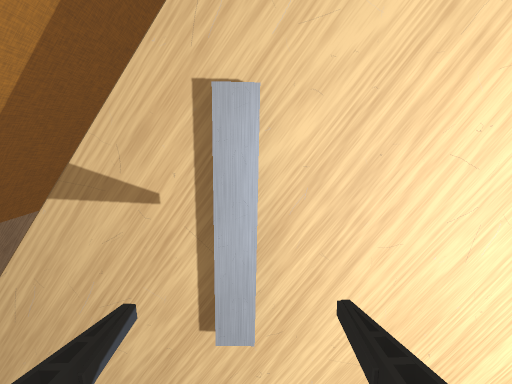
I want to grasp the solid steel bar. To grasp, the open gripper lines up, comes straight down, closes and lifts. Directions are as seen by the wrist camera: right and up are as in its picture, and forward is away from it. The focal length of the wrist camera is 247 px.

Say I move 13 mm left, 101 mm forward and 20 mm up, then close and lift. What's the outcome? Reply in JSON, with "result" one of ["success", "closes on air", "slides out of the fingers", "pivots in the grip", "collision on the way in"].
{"result": "closes on air"}

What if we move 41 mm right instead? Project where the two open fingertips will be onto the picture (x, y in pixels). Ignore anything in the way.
(224, 310) and (423, 307)

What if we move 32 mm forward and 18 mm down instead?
(162, 315) and (319, 312)
